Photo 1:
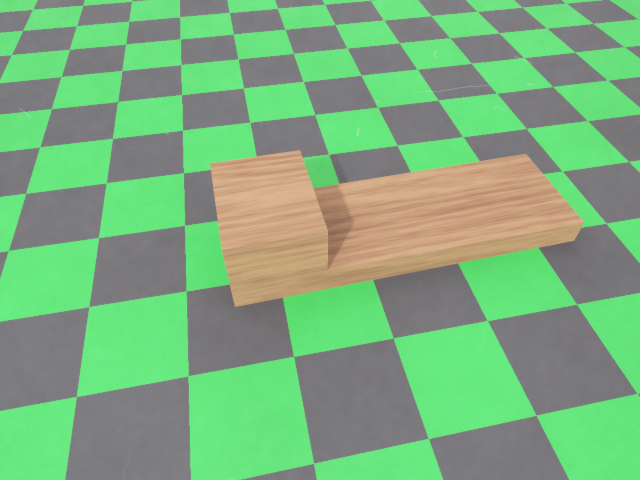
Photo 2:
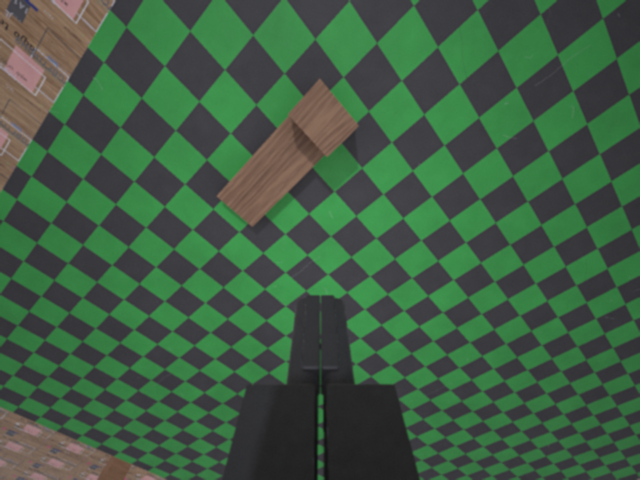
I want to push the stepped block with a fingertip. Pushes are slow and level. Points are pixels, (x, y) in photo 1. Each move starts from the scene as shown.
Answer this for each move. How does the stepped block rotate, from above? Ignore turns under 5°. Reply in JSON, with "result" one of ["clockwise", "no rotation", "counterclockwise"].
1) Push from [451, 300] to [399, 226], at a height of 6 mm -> {"result": "counterclockwise"}
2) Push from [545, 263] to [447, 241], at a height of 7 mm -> {"result": "counterclockwise"}
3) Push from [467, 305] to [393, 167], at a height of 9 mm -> {"result": "counterclockwise"}
